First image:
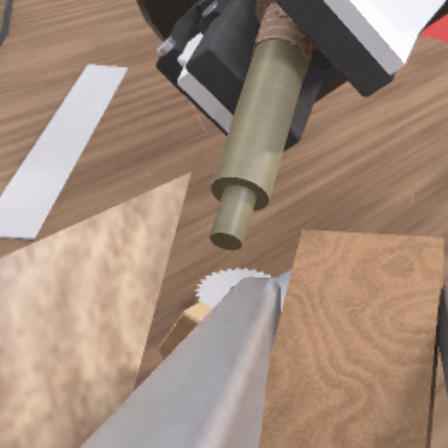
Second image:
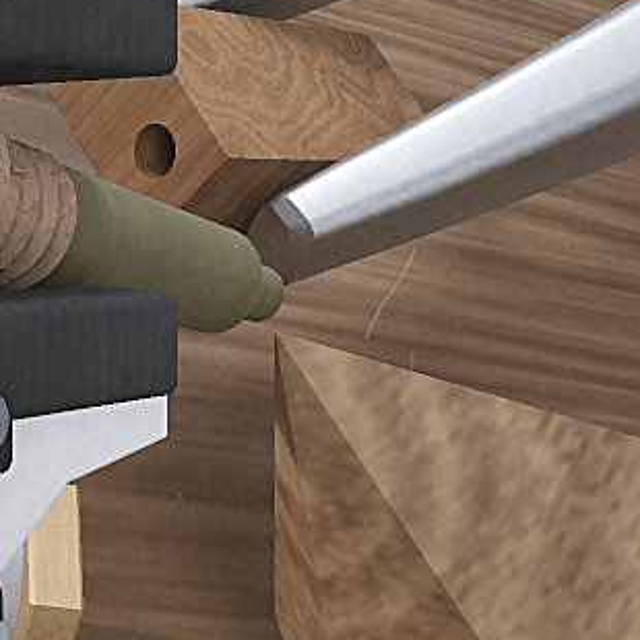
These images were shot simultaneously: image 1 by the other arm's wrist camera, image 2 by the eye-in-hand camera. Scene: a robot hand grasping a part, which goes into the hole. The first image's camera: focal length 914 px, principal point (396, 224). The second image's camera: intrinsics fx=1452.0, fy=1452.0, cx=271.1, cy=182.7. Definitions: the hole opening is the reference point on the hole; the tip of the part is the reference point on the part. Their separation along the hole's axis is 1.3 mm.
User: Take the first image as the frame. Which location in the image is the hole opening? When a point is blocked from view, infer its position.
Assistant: (349, 264)
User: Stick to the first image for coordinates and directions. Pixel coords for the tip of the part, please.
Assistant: (225, 241)
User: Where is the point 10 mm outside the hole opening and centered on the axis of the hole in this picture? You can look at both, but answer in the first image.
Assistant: (357, 225)
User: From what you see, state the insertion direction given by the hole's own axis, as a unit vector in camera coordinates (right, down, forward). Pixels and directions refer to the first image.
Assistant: [-0.10, 0.67, -0.73]
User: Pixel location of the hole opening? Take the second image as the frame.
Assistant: (154, 151)
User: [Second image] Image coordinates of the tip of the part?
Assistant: (259, 294)
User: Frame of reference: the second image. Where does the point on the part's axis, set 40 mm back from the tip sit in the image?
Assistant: (41, 226)
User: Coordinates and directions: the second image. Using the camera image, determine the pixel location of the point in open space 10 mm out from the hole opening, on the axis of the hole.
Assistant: (94, 149)
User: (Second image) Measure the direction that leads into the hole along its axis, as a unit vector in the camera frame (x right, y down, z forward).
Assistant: [0.59, 0.00, 0.81]
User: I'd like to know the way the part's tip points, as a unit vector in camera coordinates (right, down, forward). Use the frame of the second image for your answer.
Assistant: [0.44, 0.21, 0.87]
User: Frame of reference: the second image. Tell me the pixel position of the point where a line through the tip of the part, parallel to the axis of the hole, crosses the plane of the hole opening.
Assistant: (266, 293)
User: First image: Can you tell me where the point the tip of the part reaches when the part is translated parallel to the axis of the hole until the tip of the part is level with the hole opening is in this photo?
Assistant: (224, 246)
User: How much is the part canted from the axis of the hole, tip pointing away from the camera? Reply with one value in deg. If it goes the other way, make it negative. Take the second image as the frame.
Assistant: +10
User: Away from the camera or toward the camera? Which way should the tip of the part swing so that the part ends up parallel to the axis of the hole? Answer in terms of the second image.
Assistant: toward
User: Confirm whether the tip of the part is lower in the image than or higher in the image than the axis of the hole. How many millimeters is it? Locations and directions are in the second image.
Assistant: lower, 16 mm
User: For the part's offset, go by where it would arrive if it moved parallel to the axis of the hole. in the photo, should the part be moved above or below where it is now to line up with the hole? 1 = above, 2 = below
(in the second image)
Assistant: 1
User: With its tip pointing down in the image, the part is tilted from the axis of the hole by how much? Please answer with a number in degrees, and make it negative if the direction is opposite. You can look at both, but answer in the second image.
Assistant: +12
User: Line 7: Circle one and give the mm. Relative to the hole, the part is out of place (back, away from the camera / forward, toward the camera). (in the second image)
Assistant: Forward, toward the camera, 15 mm
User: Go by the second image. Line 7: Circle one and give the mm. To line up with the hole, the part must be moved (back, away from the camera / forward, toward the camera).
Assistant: Back, away from the camera, 15 mm
